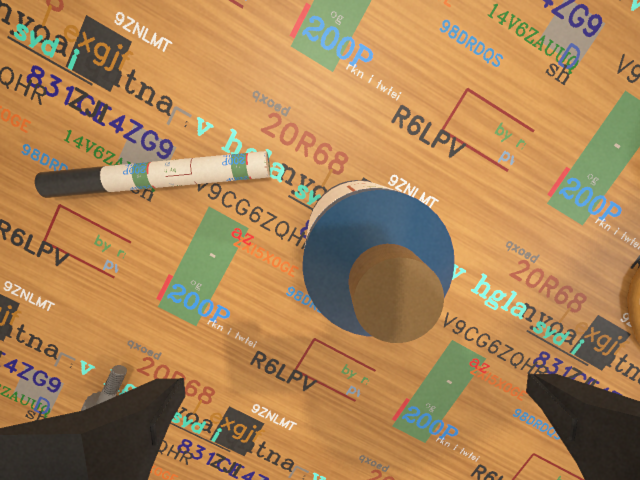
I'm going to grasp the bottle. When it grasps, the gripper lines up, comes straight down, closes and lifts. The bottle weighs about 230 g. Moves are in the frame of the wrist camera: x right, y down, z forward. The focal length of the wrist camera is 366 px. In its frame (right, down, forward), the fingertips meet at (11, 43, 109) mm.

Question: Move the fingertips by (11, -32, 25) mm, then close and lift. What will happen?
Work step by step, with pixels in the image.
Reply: Open fingertips: (240, 272) and (518, 269)
Their height above the table: 109 mm
Way in: clear.
The fingers overlap it by 23 mm from their tips.
Width at the pads: 29 mm
Once gripped, the pads press on it about 25° from head-on.
Weight: about 230 g
Center of mass: (366, 246), 3 mm horizontally from the middle of where it's gripped
The pads can hold that.
Answer: It's held firmly, and lifts cleanly.
